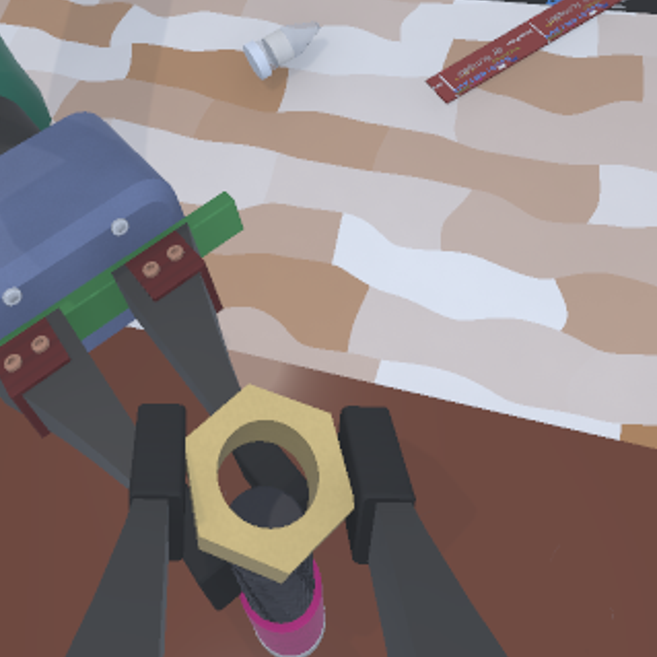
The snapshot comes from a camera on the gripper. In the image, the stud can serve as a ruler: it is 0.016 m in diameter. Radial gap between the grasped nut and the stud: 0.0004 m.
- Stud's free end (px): (264, 531)
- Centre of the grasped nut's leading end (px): (261, 489)
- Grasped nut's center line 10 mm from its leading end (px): (266, 477)
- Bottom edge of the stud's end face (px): (267, 577)
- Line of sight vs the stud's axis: 14 deg

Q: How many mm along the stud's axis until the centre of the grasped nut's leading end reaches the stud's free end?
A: Hard to tell when looking along the axis: roughly 0 to 11 mm. A side view would settle it.
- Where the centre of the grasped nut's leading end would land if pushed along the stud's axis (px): (263, 493)
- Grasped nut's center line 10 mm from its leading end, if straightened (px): (257, 471)
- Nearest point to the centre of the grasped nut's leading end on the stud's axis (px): (263, 527)

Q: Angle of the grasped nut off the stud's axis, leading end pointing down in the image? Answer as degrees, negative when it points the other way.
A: -5

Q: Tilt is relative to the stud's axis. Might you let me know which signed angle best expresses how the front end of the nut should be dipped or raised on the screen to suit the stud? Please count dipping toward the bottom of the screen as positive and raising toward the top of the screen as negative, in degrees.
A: +5°

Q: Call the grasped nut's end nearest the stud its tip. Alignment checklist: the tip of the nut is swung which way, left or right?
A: left

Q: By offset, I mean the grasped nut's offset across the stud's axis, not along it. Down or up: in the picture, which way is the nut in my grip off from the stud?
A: up
